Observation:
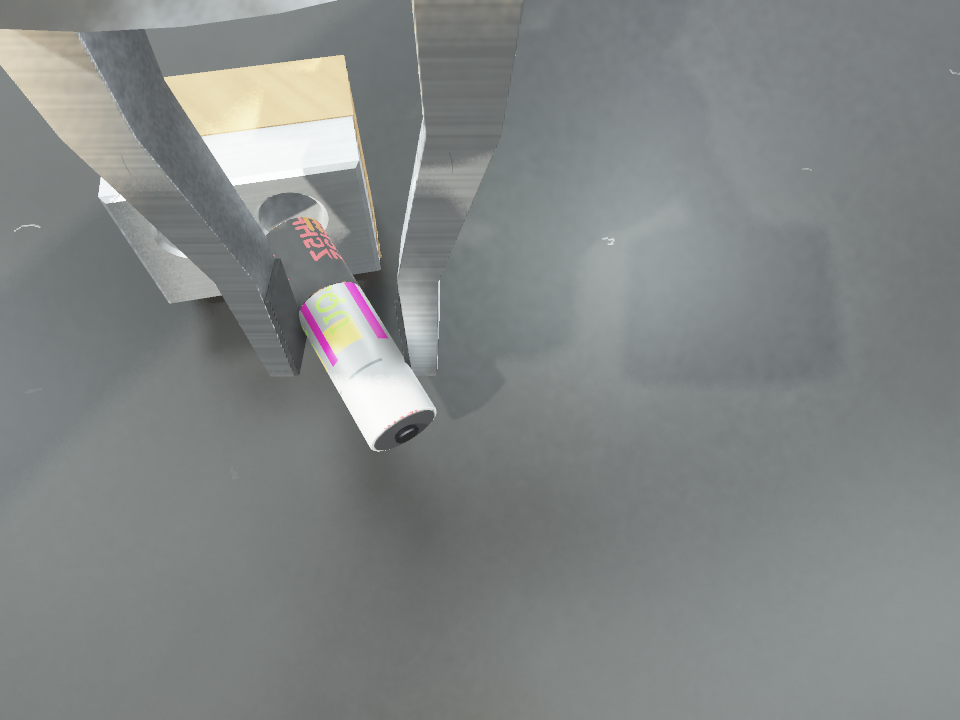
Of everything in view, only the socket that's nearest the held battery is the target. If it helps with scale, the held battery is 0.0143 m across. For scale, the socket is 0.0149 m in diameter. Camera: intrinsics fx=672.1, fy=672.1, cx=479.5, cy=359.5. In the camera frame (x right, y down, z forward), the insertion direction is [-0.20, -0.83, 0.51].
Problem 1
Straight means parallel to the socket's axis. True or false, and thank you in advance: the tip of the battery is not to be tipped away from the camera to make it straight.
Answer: False
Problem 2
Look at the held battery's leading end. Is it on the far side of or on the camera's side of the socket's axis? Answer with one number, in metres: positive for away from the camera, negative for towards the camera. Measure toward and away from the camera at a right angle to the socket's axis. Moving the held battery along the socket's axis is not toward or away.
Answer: -0.0077
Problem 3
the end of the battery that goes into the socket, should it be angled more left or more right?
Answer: right
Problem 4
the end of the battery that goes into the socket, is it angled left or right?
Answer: left
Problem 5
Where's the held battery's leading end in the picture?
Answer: (291, 240)
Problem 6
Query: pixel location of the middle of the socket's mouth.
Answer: (291, 219)
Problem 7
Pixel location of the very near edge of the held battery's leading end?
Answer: (290, 217)
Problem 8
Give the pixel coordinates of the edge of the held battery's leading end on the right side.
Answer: (322, 230)
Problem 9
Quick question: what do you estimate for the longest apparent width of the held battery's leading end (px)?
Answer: 67 px
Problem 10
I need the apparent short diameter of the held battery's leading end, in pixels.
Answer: 41 px
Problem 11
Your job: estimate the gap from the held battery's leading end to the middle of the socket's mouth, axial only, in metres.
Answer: 0.0138 m
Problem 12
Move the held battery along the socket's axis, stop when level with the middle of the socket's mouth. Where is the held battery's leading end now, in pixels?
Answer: (288, 194)
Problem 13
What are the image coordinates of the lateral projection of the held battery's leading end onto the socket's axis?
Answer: (295, 264)
